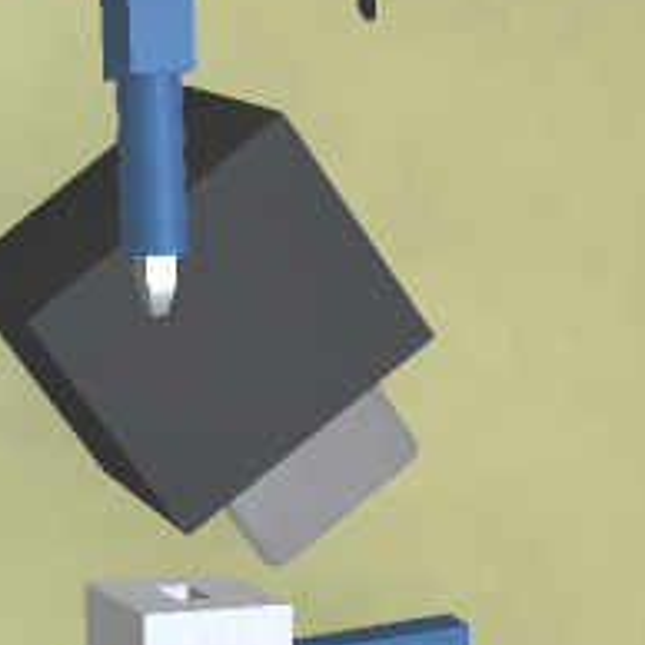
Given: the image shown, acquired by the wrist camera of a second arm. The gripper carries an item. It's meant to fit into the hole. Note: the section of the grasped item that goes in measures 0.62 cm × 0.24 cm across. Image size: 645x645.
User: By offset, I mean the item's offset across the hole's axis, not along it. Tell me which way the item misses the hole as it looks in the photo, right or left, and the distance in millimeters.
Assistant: Left, 2 millimeters
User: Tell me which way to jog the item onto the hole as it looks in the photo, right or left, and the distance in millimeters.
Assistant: Right, 2 millimeters
